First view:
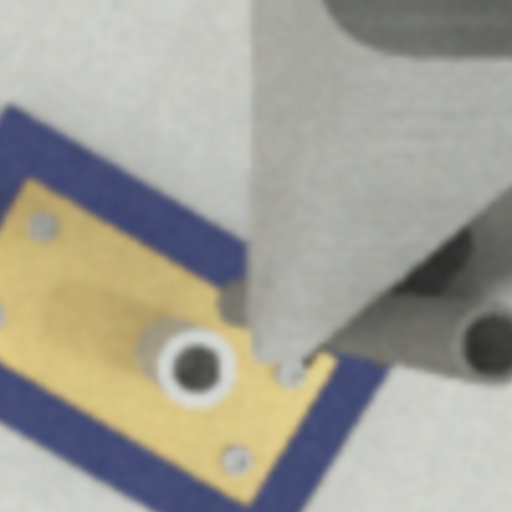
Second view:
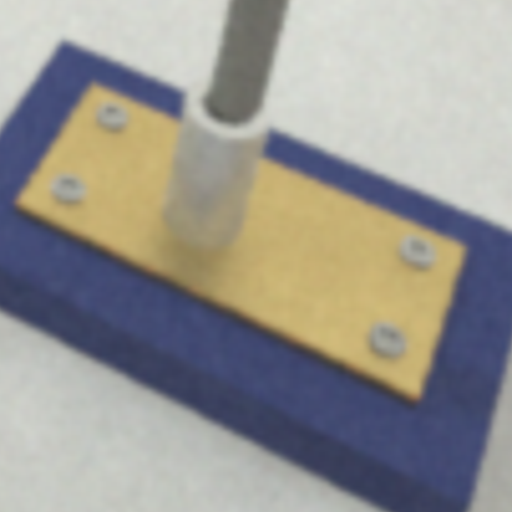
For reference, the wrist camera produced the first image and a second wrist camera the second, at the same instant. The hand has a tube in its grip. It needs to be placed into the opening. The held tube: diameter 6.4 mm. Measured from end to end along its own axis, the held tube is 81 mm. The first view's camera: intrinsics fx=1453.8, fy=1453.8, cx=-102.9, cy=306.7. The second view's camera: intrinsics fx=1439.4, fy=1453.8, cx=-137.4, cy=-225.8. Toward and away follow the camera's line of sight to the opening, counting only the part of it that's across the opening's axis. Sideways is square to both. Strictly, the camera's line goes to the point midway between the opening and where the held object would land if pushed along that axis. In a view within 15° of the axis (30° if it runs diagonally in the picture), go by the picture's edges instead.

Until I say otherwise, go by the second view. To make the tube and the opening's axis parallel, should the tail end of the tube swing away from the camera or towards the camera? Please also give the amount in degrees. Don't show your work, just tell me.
3° away

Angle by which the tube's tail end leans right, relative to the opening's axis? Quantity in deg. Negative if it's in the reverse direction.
0

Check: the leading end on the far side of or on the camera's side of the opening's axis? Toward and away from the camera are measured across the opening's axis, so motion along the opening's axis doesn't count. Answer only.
Camera's side

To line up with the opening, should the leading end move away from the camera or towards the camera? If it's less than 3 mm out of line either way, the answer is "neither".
Away
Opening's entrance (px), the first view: (197, 369)
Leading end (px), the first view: (240, 303)
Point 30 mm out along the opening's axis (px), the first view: (244, 400)
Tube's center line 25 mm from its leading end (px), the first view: (292, 312)
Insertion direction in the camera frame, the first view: [0.02, -0.08, 1.00]
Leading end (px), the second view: (235, 98)
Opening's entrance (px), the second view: (228, 105)
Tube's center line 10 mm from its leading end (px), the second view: (249, 39)
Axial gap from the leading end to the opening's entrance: 12.1 mm
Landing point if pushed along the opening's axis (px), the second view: (219, 166)
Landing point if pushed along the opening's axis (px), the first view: (221, 296)
